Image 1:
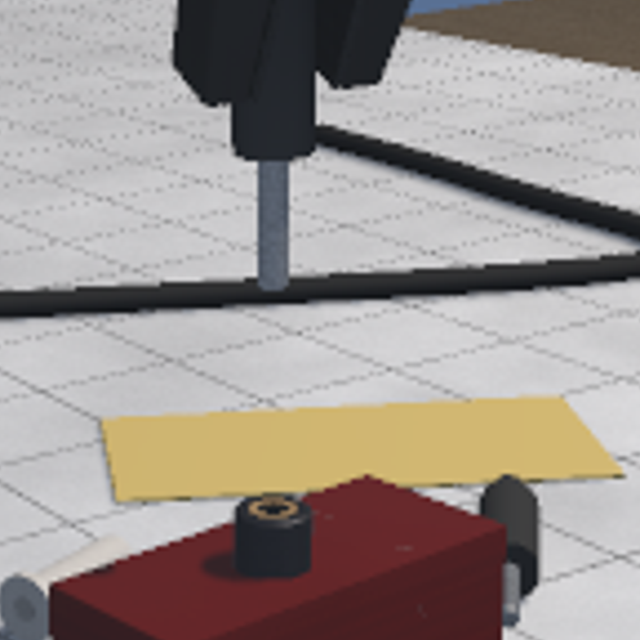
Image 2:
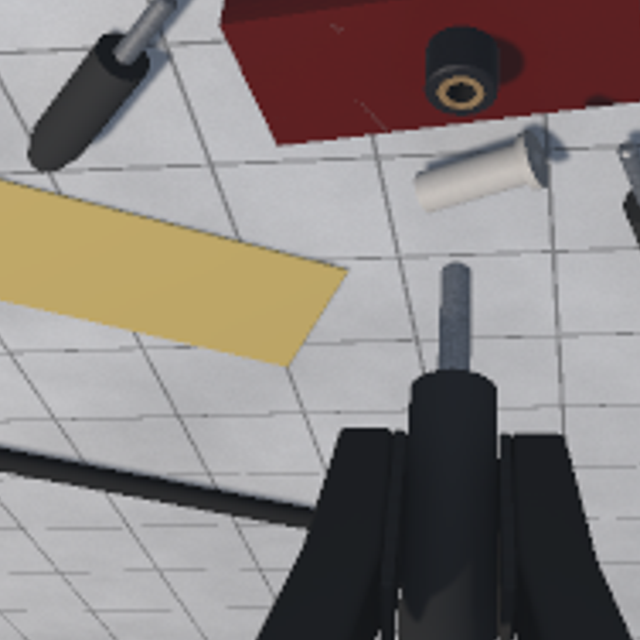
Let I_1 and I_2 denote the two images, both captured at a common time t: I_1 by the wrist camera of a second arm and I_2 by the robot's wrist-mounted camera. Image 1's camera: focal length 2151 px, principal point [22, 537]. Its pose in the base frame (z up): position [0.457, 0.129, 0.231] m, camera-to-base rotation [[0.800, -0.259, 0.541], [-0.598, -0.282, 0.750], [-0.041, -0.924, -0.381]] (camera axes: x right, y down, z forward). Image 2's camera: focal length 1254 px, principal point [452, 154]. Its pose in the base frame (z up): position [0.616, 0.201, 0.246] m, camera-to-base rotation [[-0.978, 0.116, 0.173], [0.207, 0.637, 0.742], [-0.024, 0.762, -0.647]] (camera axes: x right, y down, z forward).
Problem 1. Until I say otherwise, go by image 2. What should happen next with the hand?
It's lined up and straight, so slide it straight in.
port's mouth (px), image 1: [273, 508]
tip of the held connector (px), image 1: [273, 288]
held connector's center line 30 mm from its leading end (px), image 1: [273, 58]
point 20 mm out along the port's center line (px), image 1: [273, 368]
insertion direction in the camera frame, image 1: [0.04, 0.92, 0.38]
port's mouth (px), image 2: [461, 92]
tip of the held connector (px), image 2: [456, 268]
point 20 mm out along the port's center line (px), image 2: [458, 201]
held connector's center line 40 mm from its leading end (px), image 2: [448, 570]
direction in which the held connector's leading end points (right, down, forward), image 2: [0.02, -0.76, 0.65]
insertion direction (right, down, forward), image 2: [0.02, -0.76, 0.65]
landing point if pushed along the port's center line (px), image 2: [461, 93]
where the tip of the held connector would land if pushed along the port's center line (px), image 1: [272, 508]
